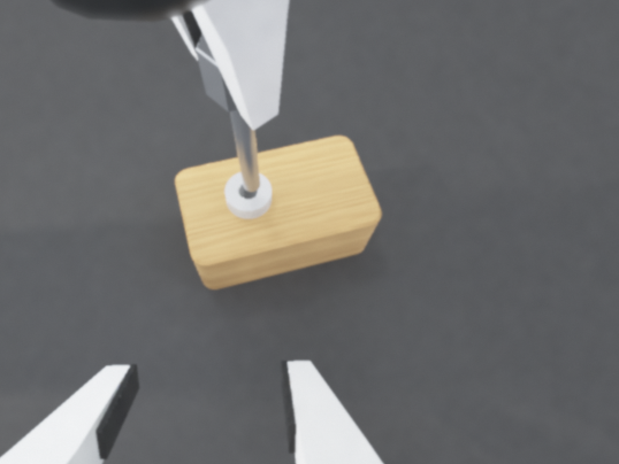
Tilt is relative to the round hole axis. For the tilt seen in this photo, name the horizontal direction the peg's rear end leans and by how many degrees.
Left, 2°
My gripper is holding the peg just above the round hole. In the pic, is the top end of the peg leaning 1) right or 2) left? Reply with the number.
2
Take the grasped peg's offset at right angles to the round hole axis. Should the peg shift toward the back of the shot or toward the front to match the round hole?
Toward the back
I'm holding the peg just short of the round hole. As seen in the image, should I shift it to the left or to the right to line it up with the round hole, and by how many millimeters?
To the left, 2 mm
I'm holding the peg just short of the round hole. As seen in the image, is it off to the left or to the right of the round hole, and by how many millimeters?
To the right, 2 mm
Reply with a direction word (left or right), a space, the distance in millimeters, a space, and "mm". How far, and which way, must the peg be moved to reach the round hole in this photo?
left 2 mm
